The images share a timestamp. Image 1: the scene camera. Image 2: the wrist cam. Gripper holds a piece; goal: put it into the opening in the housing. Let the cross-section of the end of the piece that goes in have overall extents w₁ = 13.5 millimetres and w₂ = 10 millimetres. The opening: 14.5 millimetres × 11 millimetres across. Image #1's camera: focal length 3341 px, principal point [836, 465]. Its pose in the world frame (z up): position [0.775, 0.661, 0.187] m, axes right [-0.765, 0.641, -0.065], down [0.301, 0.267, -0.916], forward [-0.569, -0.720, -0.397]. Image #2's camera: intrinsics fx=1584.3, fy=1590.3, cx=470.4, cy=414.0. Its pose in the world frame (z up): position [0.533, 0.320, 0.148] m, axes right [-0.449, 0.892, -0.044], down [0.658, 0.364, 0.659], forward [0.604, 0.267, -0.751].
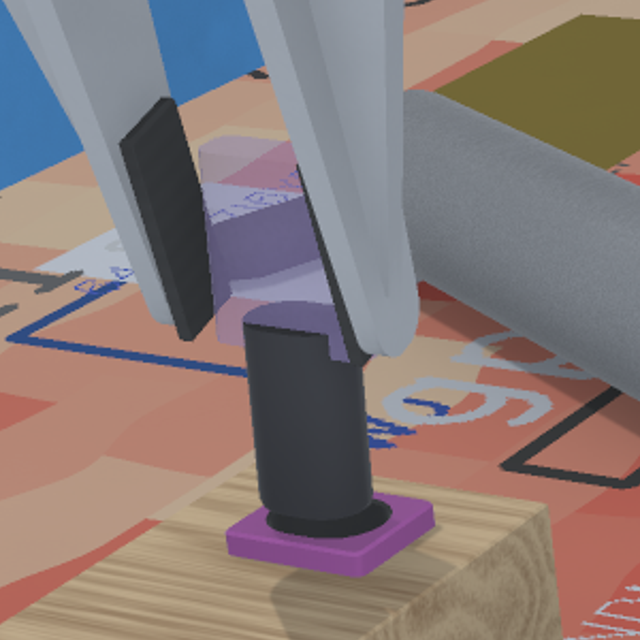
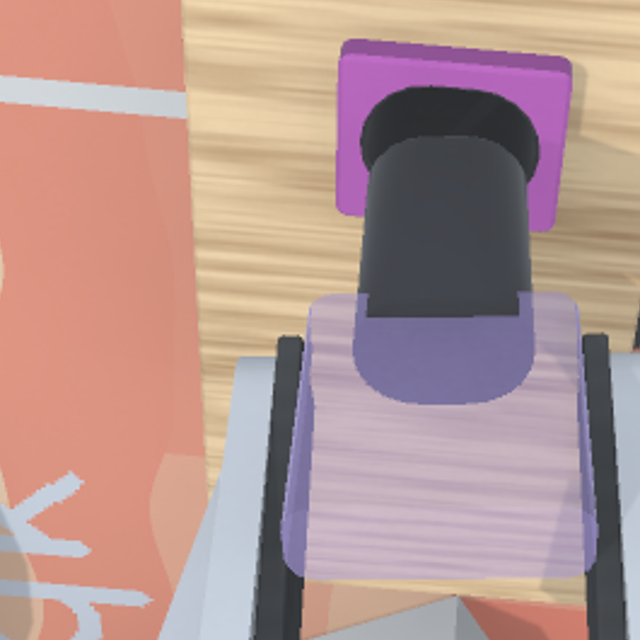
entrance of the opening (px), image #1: [329, 515]
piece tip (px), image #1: [316, 500]
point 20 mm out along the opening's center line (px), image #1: [307, 355]
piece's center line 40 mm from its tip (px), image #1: [286, 171]
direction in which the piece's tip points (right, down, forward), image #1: [0.02, 0.91, 0.40]
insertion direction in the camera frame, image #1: [0.07, 0.92, 0.40]
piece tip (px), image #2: [447, 185]
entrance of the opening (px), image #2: [449, 149]
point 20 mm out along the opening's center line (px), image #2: [435, 291]
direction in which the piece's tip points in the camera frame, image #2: [0.00, -0.65, 0.76]
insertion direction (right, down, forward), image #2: [0.04, -0.66, 0.75]
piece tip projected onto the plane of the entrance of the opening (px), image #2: [448, 168]
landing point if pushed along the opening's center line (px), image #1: [319, 522]

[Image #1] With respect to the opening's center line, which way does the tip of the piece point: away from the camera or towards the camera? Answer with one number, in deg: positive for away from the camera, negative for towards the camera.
1

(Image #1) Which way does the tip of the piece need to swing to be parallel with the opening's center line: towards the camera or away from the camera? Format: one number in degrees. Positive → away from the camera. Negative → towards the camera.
-1

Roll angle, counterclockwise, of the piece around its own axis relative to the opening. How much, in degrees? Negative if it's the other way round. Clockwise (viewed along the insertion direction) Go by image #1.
5

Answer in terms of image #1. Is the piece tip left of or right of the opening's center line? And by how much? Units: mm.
left, 1.2 mm

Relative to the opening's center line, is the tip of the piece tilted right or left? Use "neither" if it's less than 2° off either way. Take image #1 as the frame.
left

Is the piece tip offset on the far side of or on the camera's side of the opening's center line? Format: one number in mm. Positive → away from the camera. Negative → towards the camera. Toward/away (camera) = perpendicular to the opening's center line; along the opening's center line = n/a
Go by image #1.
-1.5

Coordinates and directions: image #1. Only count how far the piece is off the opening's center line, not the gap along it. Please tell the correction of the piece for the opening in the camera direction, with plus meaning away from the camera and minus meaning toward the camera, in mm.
+1.5 mm
